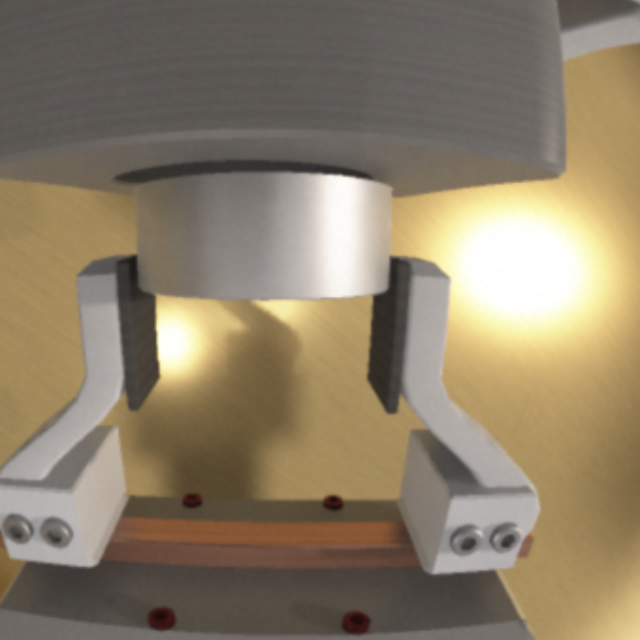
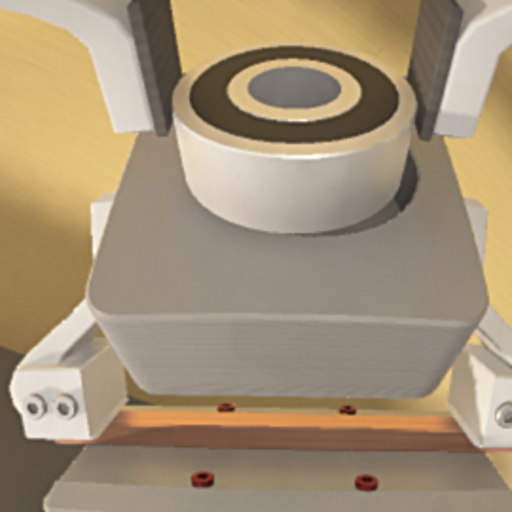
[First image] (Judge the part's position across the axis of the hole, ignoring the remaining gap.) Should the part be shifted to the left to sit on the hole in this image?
Yes

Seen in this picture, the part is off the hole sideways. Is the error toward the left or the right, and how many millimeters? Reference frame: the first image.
Toward the right, 3 mm

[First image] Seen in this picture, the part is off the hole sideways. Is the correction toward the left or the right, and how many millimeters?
Toward the left, 3 mm

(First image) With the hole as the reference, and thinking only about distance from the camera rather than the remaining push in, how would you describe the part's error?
Closer to the camera than the target

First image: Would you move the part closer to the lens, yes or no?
No

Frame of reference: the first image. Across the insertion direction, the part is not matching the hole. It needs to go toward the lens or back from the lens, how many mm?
Back from the lens, 2 mm.
